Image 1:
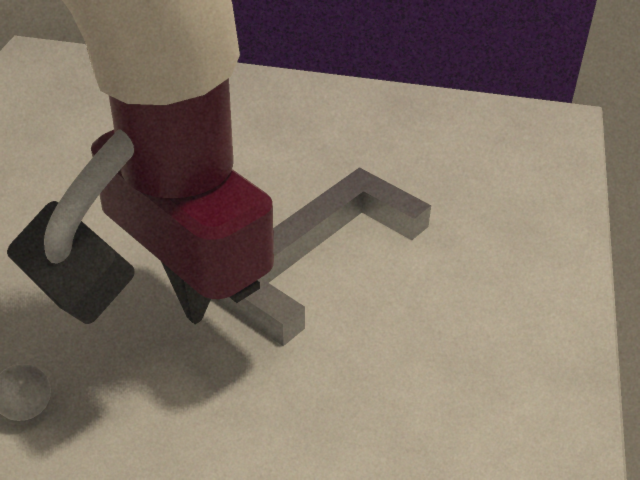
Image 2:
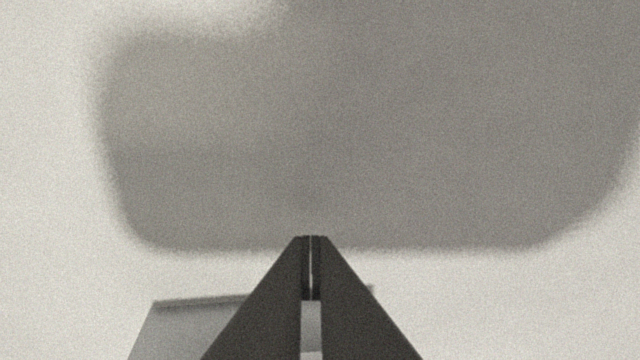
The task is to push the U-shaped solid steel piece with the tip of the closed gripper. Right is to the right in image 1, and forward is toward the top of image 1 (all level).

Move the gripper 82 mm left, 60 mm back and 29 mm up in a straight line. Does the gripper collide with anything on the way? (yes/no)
no
